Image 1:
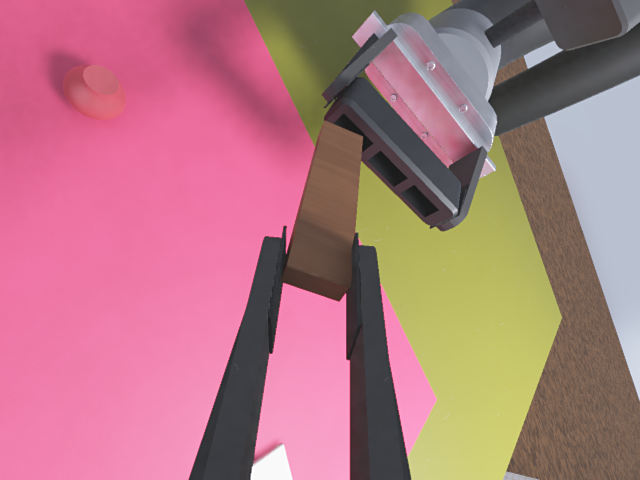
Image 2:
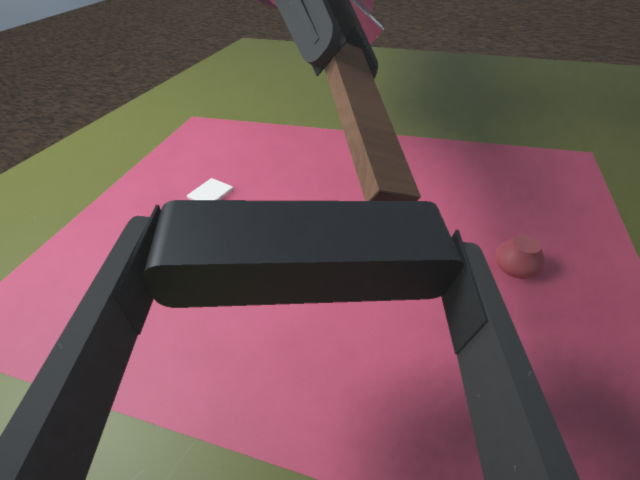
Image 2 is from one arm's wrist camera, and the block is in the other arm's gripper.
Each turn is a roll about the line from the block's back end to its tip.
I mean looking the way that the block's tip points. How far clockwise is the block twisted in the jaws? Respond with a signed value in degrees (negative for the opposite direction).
+16
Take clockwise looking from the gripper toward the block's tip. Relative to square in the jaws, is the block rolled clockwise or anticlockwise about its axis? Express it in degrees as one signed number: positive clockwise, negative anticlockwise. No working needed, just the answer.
+16
